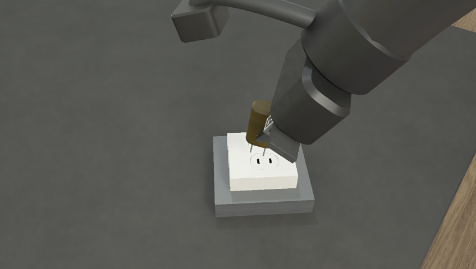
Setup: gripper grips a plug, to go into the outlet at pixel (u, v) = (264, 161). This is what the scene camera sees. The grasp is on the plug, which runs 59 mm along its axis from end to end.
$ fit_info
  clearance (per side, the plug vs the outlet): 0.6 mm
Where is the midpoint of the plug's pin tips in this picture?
[257, 152]

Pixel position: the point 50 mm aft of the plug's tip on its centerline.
[266, 113]

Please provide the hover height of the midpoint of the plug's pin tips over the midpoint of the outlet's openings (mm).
30.2 mm

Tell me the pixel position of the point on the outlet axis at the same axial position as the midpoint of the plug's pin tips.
[265, 140]

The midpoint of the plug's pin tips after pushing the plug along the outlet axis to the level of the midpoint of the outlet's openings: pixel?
[256, 173]

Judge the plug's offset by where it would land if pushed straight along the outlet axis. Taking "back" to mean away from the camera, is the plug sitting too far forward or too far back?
too far forward

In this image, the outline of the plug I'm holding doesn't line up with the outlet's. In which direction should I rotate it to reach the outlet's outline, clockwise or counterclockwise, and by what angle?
Counterclockwise, 17.5°.

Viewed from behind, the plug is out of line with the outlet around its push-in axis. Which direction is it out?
Clockwise

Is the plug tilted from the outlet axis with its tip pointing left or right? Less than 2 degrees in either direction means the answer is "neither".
left

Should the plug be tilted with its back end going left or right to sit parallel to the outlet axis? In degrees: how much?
left, 7.3 degrees

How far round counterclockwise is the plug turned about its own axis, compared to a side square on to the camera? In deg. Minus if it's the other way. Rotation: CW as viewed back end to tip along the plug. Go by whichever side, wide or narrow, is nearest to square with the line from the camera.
-2.4
